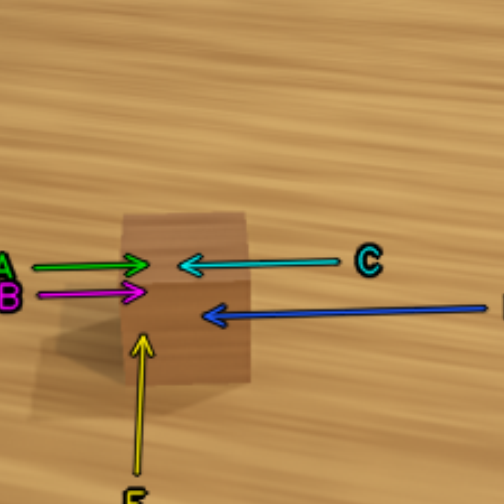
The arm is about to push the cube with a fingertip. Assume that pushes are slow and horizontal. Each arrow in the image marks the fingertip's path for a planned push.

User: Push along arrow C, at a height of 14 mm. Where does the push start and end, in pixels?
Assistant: From [337, 261] to [181, 266]

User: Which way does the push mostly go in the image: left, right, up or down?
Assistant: left

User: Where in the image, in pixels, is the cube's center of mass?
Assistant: [186, 297]

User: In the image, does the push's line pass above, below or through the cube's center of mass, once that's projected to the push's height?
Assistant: Above it

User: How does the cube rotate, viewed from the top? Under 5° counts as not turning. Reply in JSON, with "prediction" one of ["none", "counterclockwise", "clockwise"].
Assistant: {"prediction": "counterclockwise"}
